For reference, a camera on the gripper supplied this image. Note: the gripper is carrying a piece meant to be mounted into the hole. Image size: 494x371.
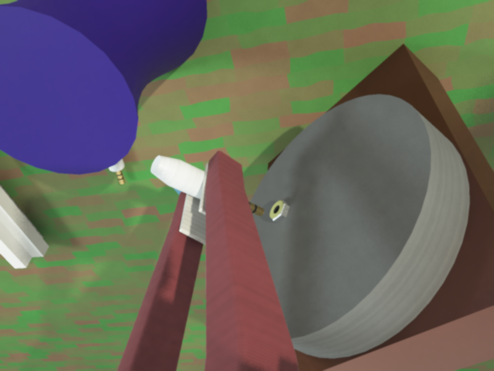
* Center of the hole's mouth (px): (276, 209)
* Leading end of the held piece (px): (262, 212)
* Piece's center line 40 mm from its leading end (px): (174, 172)
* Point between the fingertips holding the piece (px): (209, 180)
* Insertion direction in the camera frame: [0.78, 0.48, 0.40]
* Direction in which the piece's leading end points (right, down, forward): [0.75, 0.37, 0.54]
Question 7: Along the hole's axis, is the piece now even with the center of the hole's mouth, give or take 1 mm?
No
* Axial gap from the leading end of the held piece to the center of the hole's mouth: 7 mm
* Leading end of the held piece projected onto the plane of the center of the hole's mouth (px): (276, 220)
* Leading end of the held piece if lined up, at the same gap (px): (262, 201)
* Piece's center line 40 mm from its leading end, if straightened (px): (174, 160)
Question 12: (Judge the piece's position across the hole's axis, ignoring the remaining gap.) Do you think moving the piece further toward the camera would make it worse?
Yes
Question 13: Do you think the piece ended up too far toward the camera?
Yes
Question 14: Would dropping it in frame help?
No
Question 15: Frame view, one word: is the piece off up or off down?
down
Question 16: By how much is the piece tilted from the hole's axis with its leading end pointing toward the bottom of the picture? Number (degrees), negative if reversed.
-5
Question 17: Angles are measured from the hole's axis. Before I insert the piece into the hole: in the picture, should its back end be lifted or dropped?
Lifted
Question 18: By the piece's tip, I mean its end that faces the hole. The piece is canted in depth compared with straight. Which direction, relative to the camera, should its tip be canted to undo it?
Toward the camera
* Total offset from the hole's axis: 6 mm
